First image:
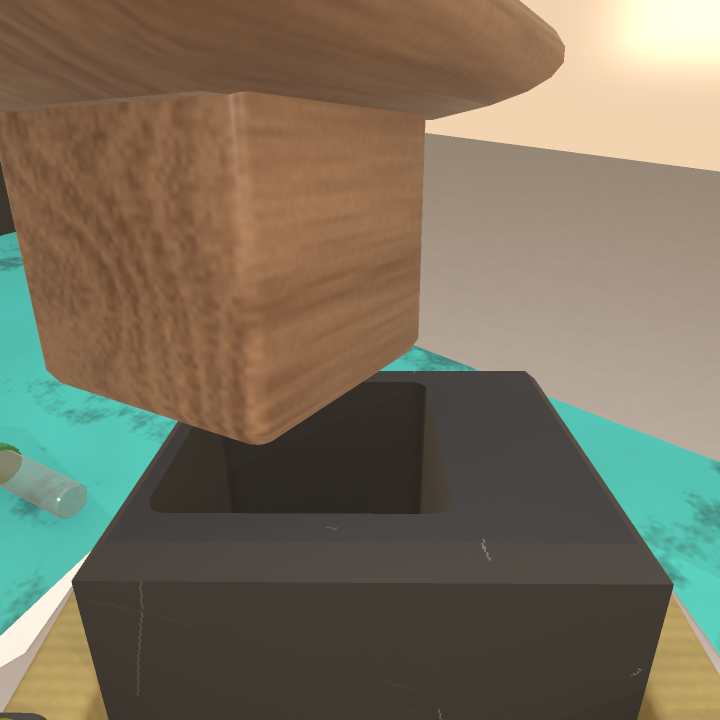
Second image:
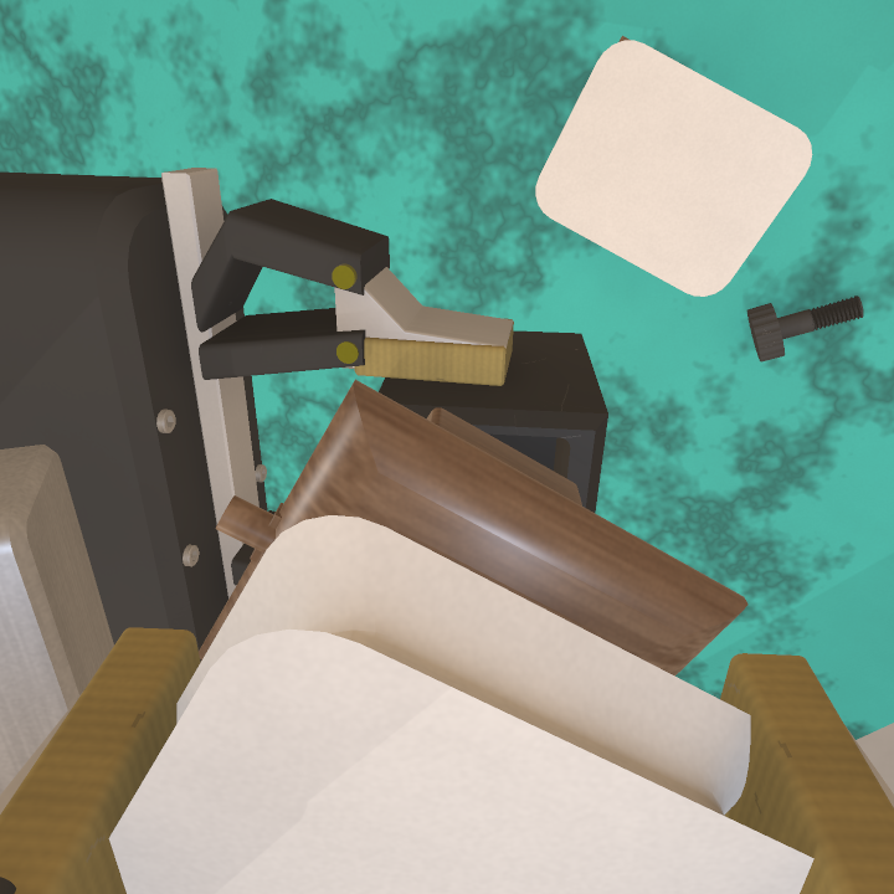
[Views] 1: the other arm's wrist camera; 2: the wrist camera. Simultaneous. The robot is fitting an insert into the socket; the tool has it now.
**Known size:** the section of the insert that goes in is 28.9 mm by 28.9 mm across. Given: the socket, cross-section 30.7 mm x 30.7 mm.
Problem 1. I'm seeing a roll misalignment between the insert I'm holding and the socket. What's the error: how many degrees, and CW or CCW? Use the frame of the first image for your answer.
30° CW

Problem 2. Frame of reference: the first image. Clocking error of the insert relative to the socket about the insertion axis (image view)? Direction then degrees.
CW 30 deg

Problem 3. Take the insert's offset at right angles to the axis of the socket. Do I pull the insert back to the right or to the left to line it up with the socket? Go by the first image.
right

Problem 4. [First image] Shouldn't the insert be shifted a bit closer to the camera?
No

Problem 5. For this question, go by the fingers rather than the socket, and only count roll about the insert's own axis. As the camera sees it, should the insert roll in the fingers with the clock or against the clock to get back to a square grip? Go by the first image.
against the clock

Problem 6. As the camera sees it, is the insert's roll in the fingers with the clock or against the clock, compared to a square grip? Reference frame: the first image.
with the clock

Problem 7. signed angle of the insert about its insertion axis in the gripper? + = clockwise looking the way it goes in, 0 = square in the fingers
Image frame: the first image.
+30°

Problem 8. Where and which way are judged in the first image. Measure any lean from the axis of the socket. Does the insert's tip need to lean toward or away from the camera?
It needs to lean away from the camera.
